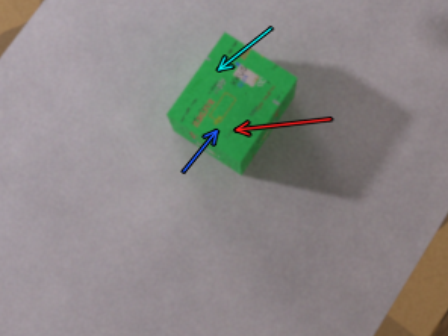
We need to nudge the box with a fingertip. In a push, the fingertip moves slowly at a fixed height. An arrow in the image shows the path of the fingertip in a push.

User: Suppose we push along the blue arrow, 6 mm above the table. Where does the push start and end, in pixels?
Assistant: From (183, 171) to (216, 131)

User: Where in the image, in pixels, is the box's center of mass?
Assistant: (233, 105)

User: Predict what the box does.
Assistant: It slides along with almost no turn.
